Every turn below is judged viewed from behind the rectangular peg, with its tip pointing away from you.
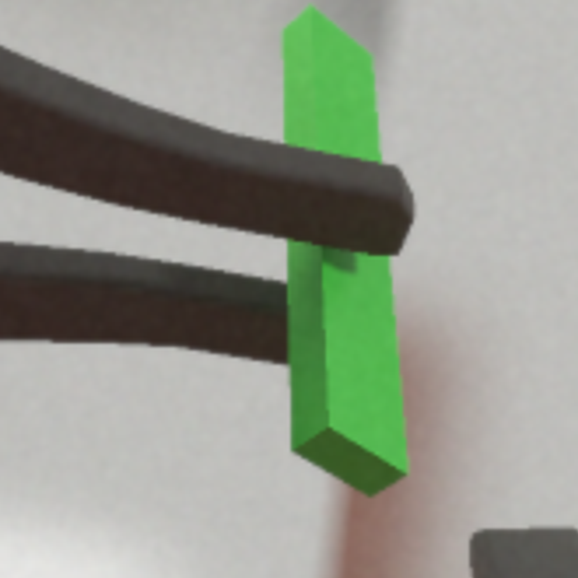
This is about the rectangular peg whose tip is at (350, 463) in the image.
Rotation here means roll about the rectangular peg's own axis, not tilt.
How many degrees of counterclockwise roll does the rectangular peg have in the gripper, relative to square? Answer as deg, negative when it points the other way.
29
